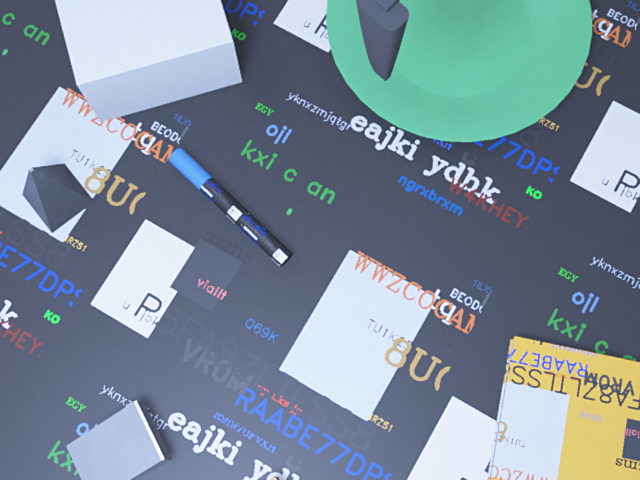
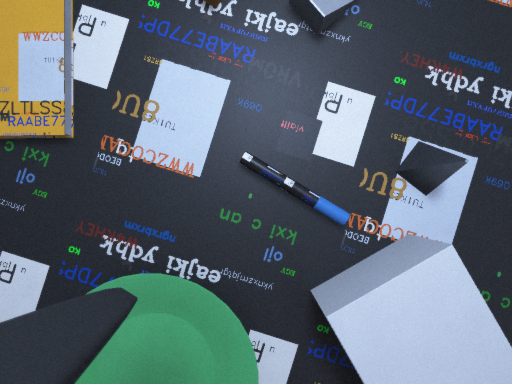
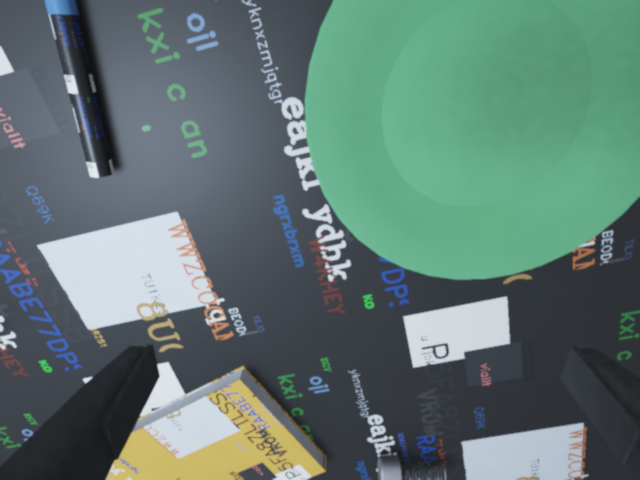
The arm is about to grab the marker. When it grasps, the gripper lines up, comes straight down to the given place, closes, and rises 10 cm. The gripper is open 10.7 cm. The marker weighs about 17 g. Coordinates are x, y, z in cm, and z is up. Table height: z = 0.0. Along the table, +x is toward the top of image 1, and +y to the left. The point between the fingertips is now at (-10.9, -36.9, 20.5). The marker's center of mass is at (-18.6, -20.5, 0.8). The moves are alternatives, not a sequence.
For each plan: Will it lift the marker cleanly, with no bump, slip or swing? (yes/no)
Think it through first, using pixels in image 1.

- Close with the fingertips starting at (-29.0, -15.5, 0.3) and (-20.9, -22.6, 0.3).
Open fingertips: (170, 323) and (253, 233)
Their height above the table: 0.3 cm
Way in: a finger hits the marker at (250, 224).
Answer: no

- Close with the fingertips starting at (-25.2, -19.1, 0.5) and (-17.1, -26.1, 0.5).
Open fingertips: (212, 280) and (294, 191)
Their height above the table: 0.5 cm
Way in: clear.
The fingers overlap it by 1.1 cm from their tips.
Width at the pads: 1.6 cm
Once gripped, the pads press on it about 5° from head-on.
Weight: about 17 g
Center of mass: (229, 206), 3.3 cm horizontally from the middle of where it's gripped
The pads can hold that.
Answer: yes

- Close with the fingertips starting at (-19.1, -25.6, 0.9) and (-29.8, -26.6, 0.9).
Open fingertips: (287, 212) and (298, 332)
Their height above the table: 0.9 cm
Way in: clear.
The fingers overlap it by 0.7 cm from their tips.
They only catch its edge, so the first finger pushes it aside.
Answer: no

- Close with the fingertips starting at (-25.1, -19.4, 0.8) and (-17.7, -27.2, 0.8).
Open fingertips: (216, 278) and (305, 196)
Their height above the table: 0.8 cm
Way in: clear.
The fingers overlap it by 0.8 cm from their tips.
Width at the pads: 1.5 cm
Once gripped, the pads press on it about 5° from head-on.
Weight: about 17 g
Center of mass: (229, 206), 4.0 cm horizontally from the middle of where it's gripped
The pads can hold that.
Answer: yes

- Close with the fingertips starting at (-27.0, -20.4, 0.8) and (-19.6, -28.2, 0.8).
Open fingertips: (227, 300) and (317, 217)
Their height above the table: 0.8 cm
Way in: clear.
The fingers overlap it by 0.9 cm from their tips.
Width at the pads: 1.5 cm
Once gripped, the pads press on it head-on.
Weight: about 17 g
Center of mass: (229, 206), 6.1 cm horizontally from the middle of where it's gripped
The pads can hold that.
Answer: yes
